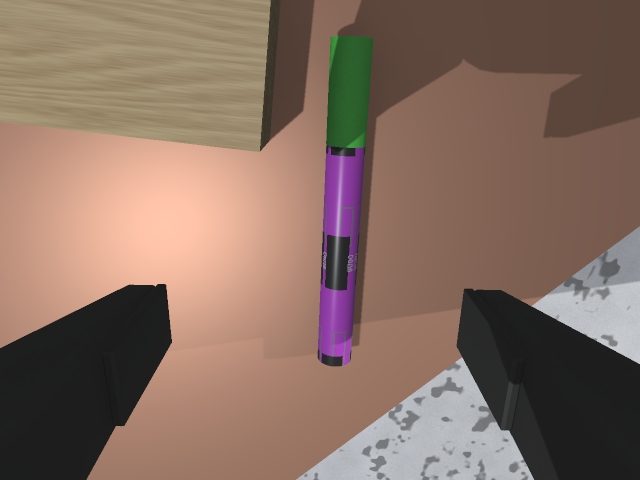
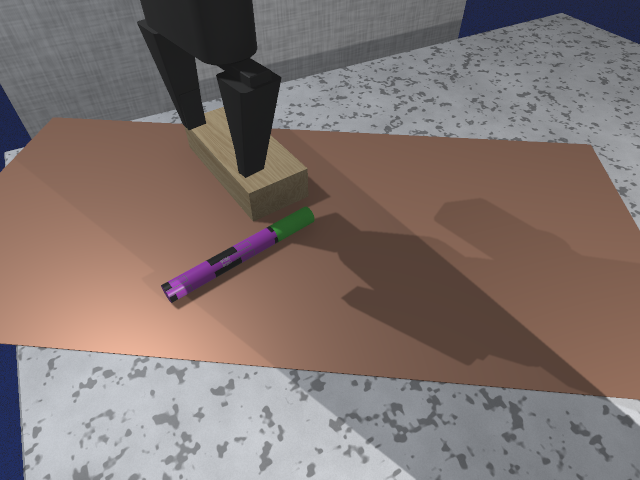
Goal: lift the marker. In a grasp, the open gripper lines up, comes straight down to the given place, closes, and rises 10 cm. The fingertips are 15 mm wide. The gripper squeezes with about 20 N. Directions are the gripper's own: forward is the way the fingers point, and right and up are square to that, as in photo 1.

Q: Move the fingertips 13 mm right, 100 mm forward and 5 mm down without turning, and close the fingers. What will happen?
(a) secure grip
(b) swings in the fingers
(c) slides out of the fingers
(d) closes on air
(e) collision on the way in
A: a

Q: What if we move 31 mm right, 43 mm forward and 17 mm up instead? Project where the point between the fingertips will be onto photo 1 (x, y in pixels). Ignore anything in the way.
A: (420, 200)

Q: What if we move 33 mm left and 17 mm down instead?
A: (175, 376)

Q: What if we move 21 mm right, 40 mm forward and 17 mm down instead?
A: (379, 304)
